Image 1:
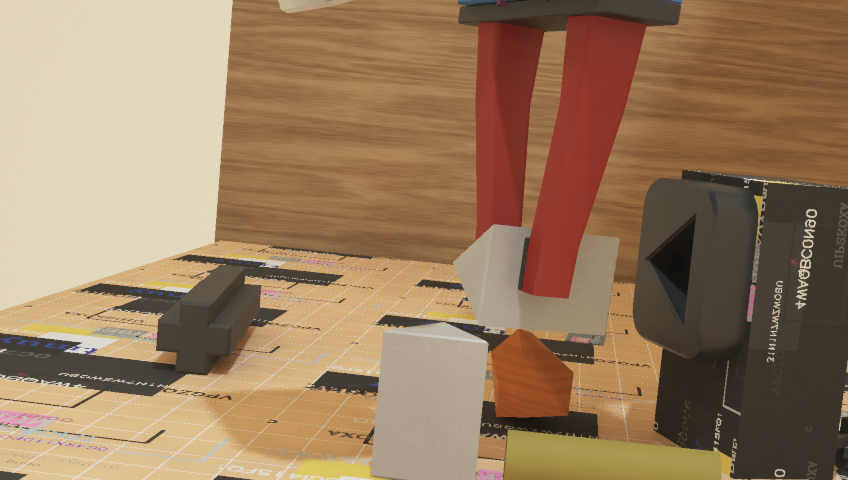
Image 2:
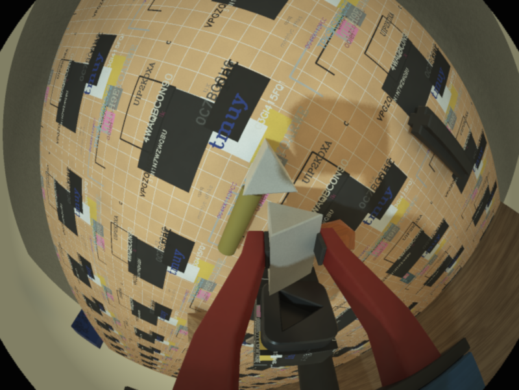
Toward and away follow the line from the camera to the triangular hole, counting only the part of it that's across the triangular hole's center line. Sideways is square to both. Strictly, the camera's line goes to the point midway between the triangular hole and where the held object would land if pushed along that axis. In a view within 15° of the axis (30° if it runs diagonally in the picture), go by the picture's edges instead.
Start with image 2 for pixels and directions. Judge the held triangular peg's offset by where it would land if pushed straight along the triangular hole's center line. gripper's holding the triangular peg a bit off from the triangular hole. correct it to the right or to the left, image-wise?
to the right
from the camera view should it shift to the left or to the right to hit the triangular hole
to the right
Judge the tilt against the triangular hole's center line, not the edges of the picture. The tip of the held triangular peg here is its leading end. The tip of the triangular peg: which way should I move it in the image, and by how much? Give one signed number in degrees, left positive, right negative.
5°
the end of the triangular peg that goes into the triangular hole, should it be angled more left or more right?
left
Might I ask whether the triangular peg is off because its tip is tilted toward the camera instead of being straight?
No
